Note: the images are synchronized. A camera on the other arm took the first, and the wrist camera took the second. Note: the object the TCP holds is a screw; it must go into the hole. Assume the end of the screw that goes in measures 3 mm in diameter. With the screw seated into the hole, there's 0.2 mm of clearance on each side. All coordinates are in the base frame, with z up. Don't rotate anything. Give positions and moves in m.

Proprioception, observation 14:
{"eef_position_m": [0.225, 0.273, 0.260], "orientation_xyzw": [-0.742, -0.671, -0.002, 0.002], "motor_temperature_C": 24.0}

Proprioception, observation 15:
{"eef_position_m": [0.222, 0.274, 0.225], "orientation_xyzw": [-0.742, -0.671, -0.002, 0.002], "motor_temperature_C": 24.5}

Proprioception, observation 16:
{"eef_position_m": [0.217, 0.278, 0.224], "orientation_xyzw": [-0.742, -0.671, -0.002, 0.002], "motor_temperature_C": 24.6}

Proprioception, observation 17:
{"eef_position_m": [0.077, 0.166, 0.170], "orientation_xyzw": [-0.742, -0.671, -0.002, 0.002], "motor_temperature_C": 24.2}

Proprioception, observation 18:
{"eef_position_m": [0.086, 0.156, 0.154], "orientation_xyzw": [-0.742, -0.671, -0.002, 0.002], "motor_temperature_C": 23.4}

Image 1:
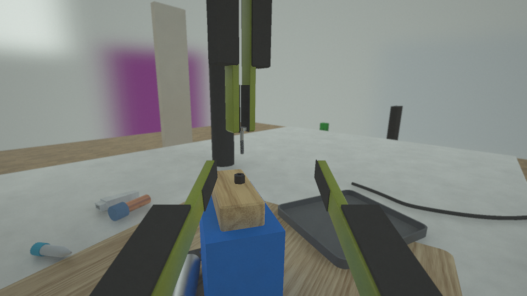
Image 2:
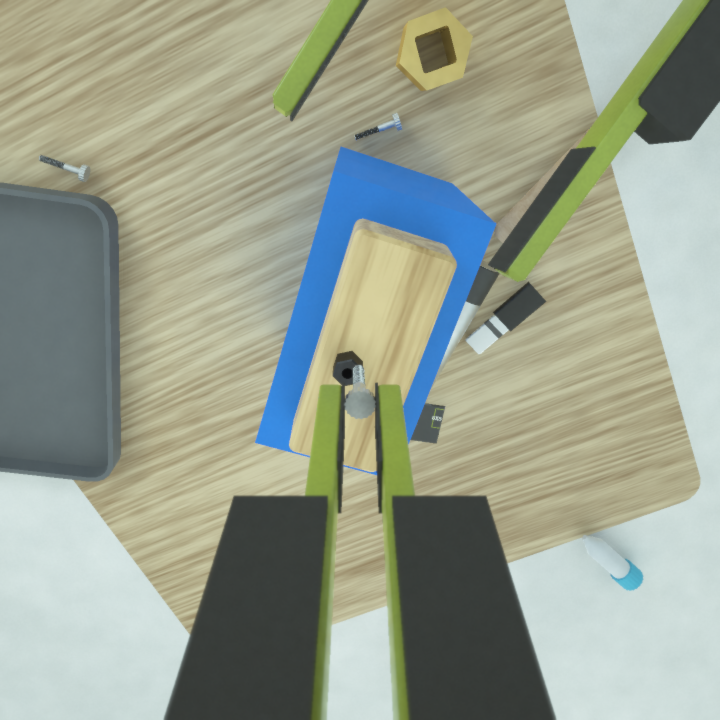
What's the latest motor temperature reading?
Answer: 23.4 C

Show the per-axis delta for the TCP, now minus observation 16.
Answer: [-0.131, -0.122, -0.070]

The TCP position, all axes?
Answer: [0.086, 0.156, 0.154]
